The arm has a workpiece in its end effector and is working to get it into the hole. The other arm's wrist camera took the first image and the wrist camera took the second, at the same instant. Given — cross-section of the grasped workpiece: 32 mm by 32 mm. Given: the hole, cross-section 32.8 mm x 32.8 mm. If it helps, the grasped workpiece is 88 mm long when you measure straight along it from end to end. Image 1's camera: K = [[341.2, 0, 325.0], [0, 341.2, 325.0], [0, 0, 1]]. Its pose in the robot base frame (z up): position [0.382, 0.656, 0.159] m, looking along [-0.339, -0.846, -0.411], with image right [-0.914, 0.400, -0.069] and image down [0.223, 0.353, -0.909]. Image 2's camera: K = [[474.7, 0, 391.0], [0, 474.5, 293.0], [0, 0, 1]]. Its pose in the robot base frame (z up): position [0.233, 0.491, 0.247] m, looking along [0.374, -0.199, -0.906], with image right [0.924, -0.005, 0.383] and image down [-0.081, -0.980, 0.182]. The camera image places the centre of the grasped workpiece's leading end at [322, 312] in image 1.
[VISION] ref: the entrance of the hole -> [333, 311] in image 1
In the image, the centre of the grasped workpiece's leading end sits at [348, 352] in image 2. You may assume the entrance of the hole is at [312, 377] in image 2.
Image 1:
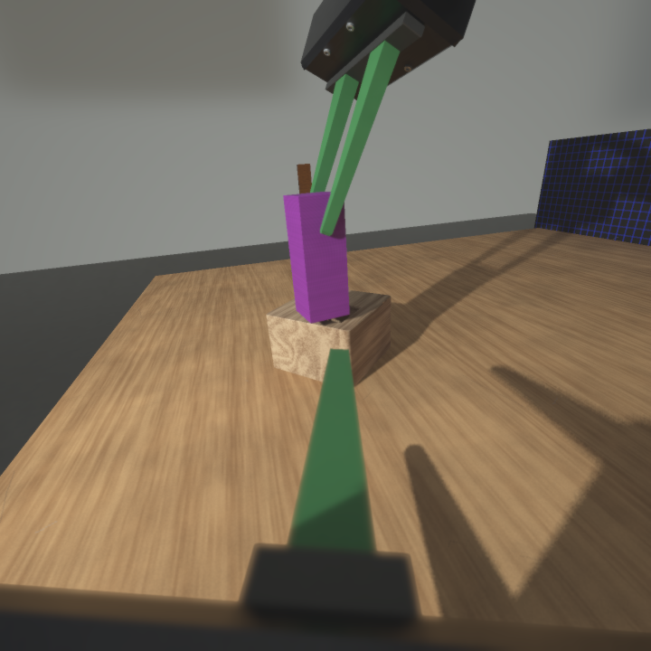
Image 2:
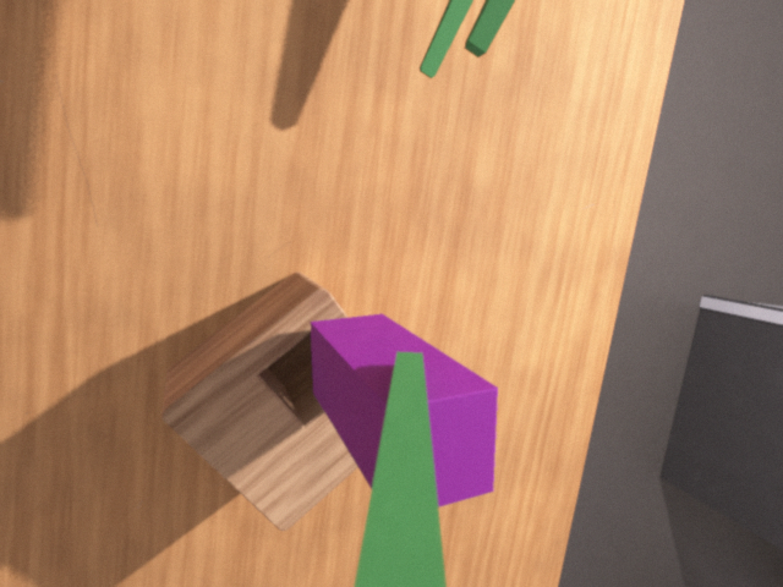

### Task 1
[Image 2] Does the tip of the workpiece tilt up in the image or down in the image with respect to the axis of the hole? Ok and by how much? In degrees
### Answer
1° up
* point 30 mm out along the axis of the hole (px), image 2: [330, 404]
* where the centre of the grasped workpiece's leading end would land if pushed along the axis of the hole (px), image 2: [343, 348]
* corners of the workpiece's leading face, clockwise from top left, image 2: [310, 321], [382, 313], [382, 381], [313, 393]
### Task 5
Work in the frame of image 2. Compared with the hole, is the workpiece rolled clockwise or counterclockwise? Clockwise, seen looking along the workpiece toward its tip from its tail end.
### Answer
clockwise
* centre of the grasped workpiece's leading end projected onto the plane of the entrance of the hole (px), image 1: [322, 320]
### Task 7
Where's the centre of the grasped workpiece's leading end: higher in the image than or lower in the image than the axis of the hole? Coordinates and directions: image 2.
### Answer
higher
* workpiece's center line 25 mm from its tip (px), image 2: [367, 372]
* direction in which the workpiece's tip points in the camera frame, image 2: [-0.38, -0.19, 0.90]
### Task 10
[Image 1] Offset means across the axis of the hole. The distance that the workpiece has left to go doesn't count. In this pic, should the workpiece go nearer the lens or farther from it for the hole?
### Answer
Farther
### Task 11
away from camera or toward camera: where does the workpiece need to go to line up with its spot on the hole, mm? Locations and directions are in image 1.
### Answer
away from camera, 16 mm
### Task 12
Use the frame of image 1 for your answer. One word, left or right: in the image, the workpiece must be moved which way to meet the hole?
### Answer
right
